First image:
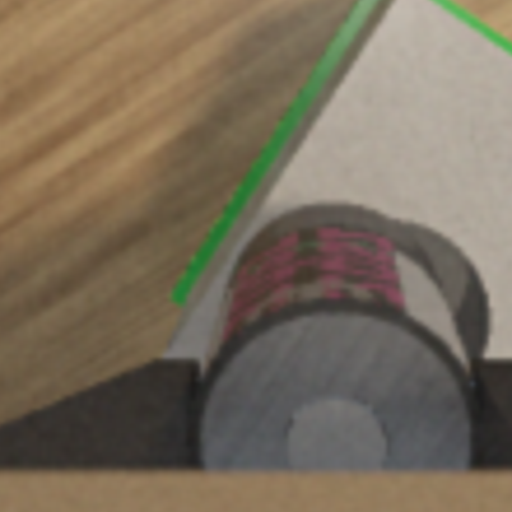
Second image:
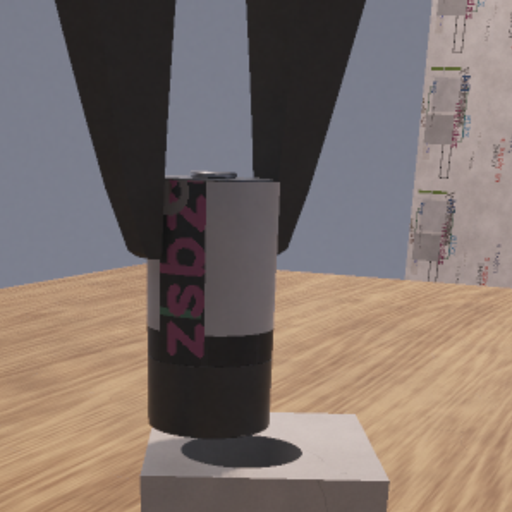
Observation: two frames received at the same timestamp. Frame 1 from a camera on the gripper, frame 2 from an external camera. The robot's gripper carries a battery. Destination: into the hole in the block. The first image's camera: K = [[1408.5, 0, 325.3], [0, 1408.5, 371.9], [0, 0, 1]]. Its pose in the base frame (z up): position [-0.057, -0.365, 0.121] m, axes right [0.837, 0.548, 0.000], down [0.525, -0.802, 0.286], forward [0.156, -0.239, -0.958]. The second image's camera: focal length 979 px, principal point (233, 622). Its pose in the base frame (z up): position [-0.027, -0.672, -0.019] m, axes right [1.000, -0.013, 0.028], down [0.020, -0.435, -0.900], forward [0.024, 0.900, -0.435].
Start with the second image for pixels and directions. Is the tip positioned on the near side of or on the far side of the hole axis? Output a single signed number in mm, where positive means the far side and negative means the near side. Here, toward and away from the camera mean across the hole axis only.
-1.0

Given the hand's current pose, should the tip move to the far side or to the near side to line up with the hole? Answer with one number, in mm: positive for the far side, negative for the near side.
1.0

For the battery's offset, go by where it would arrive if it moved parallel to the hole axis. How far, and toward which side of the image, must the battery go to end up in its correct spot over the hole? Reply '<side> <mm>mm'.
right 9.1mm

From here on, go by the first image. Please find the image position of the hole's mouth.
(384, 323)

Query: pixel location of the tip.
(333, 309)

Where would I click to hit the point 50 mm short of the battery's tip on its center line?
(335, 412)

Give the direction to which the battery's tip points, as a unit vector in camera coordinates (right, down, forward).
[0.00, -0.29, 0.96]

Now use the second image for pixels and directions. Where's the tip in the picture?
(208, 423)

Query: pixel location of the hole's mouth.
(241, 450)

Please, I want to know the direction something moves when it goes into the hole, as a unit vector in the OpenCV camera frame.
[-0.03, 0.90, 0.43]

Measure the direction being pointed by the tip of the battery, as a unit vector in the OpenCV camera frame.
[-0.03, 0.90, 0.43]

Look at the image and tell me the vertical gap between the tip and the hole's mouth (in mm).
7.5 mm

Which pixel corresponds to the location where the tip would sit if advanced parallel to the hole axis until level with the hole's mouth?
(208, 450)

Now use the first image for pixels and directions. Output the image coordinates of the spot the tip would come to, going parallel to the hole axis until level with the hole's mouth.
(332, 297)
